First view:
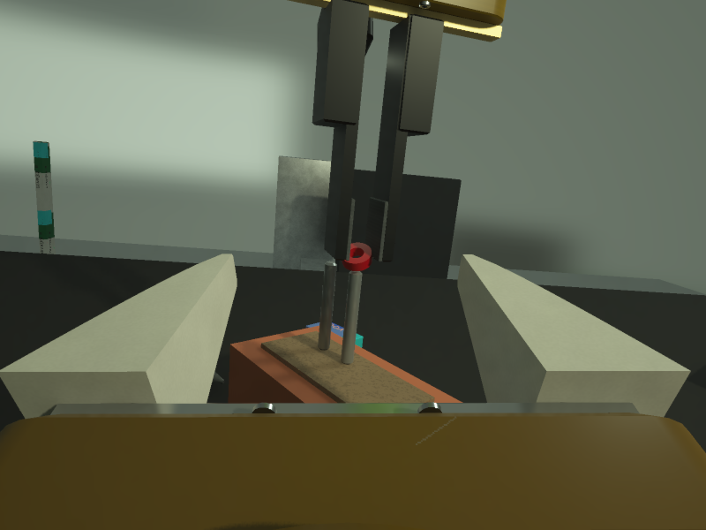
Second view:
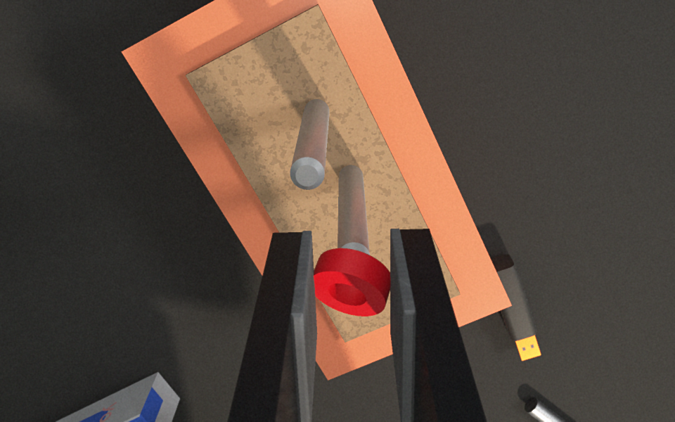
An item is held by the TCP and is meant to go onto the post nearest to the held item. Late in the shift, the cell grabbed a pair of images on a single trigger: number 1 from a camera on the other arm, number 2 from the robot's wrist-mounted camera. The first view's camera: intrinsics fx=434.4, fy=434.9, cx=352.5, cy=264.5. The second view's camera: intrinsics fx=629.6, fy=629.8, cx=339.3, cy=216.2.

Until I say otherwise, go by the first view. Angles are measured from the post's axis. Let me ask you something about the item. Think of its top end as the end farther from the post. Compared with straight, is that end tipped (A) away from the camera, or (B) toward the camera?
B

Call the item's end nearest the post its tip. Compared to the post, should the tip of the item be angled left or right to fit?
Left.
